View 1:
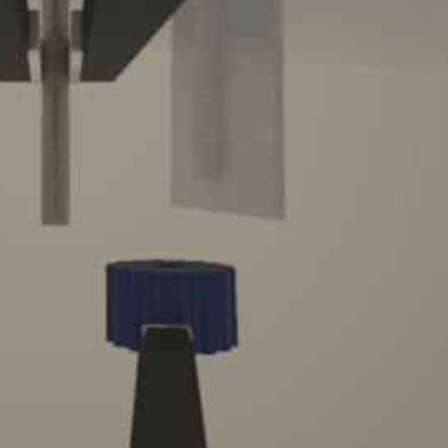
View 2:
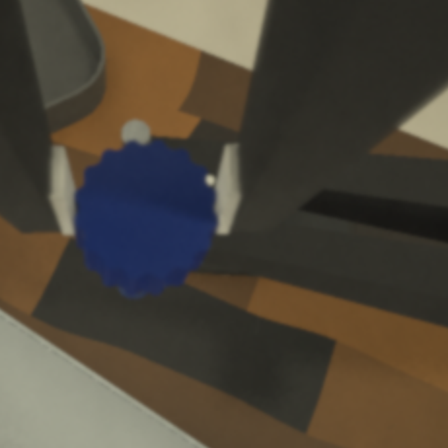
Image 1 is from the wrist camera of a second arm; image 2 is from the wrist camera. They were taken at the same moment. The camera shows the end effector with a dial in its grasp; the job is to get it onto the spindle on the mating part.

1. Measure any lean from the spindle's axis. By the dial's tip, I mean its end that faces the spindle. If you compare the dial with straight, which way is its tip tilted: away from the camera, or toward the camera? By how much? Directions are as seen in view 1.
Away from the camera, 2 degrees
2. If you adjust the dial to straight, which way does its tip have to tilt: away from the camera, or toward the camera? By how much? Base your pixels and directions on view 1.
Toward the camera, 2 degrees
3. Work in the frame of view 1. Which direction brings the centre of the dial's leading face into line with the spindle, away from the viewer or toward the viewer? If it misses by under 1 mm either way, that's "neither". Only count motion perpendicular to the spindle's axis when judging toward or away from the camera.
Away
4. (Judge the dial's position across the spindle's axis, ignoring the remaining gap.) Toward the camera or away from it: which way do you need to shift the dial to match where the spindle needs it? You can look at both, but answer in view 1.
Away
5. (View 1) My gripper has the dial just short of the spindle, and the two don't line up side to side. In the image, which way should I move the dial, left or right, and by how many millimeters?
Left, 22 mm
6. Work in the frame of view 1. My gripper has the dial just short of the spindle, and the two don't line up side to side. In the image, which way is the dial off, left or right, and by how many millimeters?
Right, 22 mm
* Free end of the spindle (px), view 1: [55, 224]
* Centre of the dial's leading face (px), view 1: [169, 265]
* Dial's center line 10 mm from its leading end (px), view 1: [170, 321]
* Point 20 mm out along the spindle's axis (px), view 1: [55, 331]
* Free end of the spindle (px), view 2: [135, 133]
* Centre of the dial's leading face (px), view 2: [142, 230]
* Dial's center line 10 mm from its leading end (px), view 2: [145, 213]
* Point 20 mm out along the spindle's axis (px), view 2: [136, 86]
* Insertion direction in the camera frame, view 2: [0.00, 0.25, 0.97]
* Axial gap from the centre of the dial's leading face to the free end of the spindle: 7 mm
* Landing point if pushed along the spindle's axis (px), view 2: [141, 241]
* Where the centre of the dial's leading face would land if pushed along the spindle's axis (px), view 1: [168, 226]
